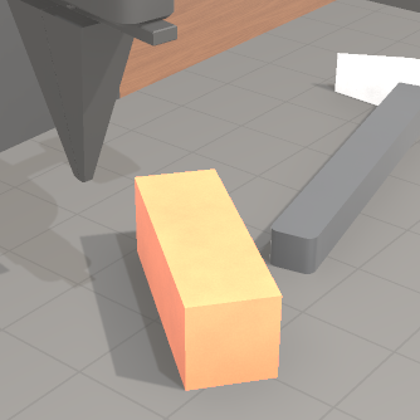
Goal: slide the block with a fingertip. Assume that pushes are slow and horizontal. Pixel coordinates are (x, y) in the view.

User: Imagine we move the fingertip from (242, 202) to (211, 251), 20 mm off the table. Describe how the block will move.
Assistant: It slides, and turns counterclockwise by about 20° (seen from above).
